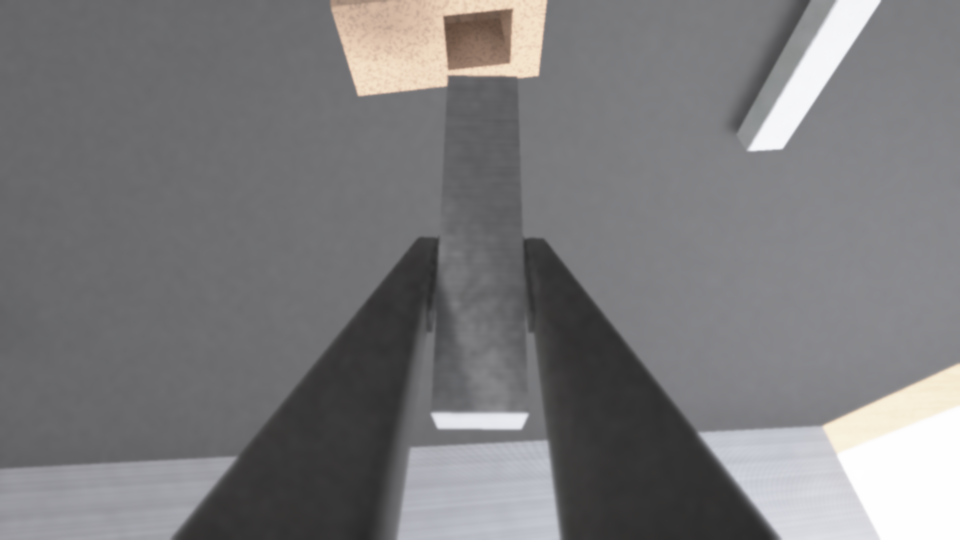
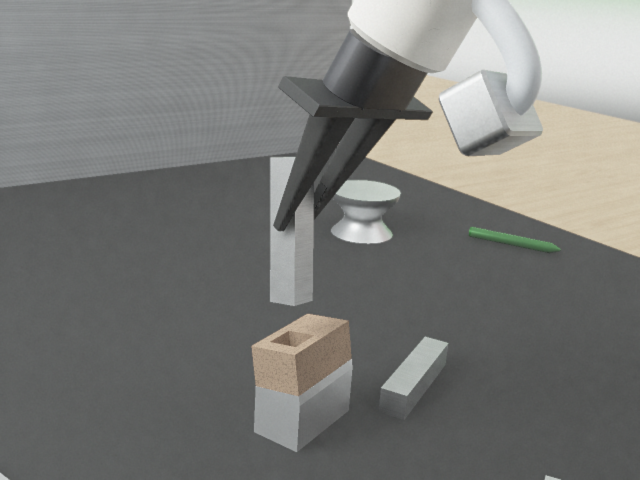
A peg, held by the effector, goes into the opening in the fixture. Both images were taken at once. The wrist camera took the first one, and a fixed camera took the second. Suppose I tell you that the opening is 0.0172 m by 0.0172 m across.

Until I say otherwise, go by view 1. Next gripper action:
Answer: Swing the peg's rear end 8° right, pivoting on its leading end. Shift the peg 2 mm right and 1 mm away from the camera. Then slide it straight in.
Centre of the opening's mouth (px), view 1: (478, 41)
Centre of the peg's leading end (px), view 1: (482, 100)
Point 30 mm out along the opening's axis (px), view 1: (496, 132)
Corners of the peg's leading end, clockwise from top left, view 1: (447, 74), (517, 75), (513, 123), (450, 123)
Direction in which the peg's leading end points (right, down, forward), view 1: [0.00, -0.90, 0.44]
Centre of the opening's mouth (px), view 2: (292, 338)
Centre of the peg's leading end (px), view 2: (291, 301)
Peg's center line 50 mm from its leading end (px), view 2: (292, 206)
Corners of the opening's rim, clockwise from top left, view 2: (269, 341), (288, 330), (314, 335), (295, 347)
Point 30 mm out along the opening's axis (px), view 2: (287, 284)
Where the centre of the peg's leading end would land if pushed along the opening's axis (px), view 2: (294, 337)
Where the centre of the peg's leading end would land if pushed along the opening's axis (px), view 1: (471, 40)
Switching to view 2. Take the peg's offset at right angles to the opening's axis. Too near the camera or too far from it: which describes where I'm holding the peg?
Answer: Too far from it.
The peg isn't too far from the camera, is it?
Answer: Yes, it is.
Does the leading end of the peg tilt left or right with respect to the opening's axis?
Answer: Left
